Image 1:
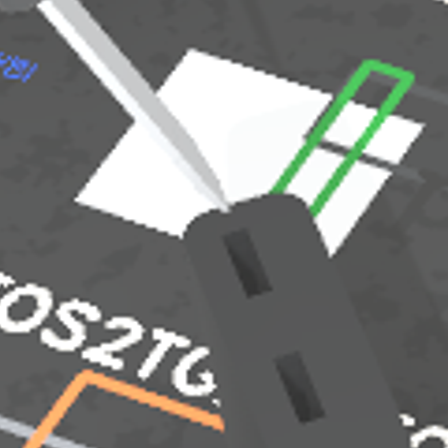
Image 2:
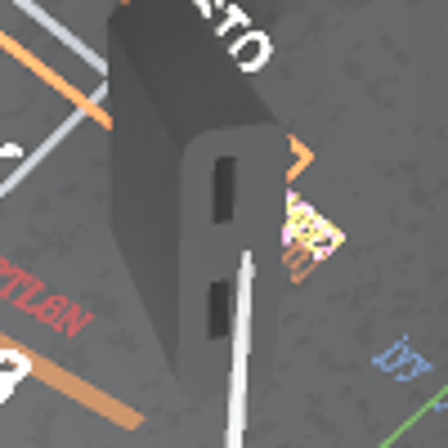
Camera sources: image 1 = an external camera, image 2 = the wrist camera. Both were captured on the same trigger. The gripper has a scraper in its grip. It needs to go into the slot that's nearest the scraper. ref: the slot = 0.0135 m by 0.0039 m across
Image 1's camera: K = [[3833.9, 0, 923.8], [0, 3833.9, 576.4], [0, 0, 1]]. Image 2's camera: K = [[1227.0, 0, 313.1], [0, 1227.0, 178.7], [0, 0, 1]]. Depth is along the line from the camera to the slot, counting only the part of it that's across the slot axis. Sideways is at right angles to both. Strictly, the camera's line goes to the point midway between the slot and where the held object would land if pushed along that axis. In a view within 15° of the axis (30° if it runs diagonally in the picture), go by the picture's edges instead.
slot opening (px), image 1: [246, 262]
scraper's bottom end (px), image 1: [222, 196]
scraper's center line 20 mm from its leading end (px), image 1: [152, 115]
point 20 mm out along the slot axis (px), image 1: [228, 170]
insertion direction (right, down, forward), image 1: [-0.01, 0.60, 0.80]
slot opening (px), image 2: [224, 190]
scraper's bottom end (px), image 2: [245, 268]
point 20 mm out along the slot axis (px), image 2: [262, 256]
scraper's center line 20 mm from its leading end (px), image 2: [240, 342]
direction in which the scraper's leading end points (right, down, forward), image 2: [-0.01, -0.49, 0.87]
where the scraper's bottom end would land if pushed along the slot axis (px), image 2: [211, 206]
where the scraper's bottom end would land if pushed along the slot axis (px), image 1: [238, 281]
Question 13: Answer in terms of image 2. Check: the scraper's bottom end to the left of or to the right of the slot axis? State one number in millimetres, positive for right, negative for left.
-3.3
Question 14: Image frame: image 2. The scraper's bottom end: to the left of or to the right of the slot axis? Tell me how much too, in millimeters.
3.3 mm left
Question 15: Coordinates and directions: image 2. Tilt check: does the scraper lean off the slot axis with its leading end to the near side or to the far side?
far side
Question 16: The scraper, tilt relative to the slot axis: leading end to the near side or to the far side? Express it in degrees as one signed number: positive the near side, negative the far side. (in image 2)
-13
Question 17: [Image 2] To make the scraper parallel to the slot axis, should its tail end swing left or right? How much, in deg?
17 degrees right
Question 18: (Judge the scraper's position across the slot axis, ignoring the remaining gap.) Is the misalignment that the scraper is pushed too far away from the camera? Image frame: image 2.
Yes
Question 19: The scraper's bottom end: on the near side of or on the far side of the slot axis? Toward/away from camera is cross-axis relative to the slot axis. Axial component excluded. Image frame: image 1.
near side
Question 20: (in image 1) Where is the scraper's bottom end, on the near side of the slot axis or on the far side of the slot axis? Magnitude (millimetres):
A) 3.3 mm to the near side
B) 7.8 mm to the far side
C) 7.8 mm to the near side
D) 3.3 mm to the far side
A
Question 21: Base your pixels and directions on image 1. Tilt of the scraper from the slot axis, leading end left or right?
right
